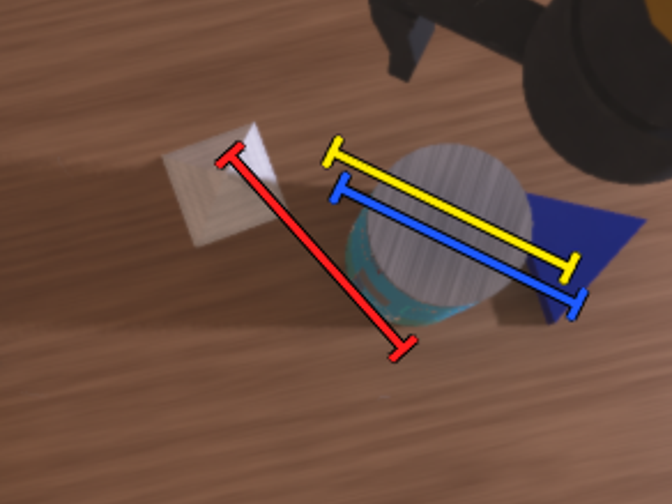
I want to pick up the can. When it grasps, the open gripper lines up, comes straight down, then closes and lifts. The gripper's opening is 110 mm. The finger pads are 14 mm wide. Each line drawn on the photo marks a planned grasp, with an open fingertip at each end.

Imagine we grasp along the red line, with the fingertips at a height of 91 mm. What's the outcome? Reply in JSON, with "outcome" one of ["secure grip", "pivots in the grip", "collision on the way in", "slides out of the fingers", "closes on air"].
{"outcome": "closes on air"}
